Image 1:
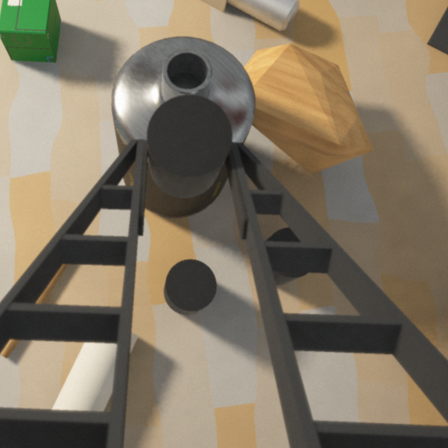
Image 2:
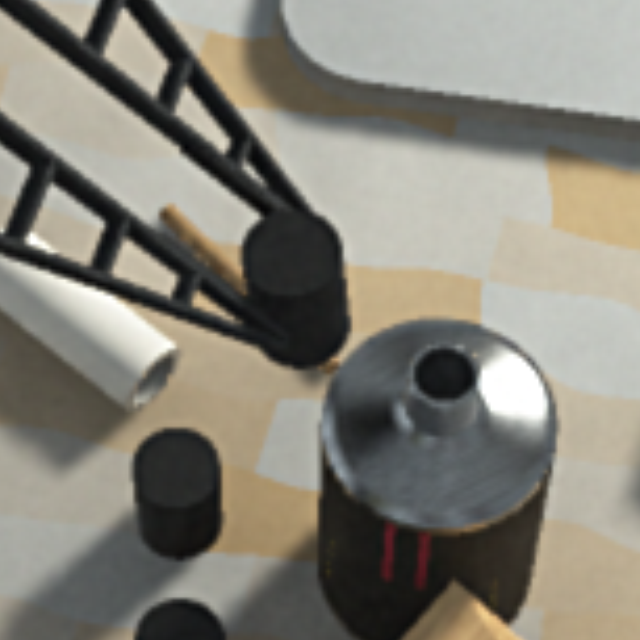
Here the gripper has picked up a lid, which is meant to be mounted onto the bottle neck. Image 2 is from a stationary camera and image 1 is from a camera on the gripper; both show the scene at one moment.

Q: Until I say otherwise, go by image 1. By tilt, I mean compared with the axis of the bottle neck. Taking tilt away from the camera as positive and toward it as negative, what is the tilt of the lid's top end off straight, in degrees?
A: -5°
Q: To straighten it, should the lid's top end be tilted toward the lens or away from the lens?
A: Away from the lens, 5 degrees.
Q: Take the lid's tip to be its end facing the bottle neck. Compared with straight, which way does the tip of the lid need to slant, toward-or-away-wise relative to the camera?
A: Toward the camera
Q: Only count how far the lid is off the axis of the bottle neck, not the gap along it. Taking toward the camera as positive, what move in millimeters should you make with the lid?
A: -32 mm
